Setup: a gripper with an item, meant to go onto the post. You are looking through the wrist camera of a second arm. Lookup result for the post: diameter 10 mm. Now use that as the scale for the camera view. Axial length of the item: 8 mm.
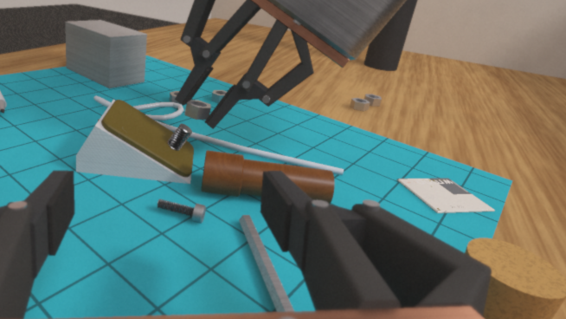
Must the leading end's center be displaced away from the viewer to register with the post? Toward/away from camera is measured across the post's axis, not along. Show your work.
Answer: Leading end at [196, 115], post at [186, 128]
Gap along the axis ≈ 7.1 mm
Pushed straight on, it lands at [190, 123]
Its miss has a component of 6.1 px away from the viewer
Scale that way ≈ 0.53 px/mm
Offset = 6.1 / 0.53 = 11.5 mm
So: No
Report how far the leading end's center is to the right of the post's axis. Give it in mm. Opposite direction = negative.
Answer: 0.5
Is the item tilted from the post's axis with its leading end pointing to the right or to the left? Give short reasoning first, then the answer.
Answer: Leading end at [196, 115]
10 mm back along its center line: [199, 101]
If it were straight, that would be at [204, 104]
The difference has a component of 5.9 px to the left
At about 1.5 px/mm, that's 5.9 / 1.5 = 3.9 mm
Its rear end leans asin(3.9 / 10) = 23° that way, so its leading end points to the right
So: Right
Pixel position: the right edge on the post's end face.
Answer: [192, 132]
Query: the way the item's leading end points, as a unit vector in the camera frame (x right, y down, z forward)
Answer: [-0.20, 0.94, 0.28]
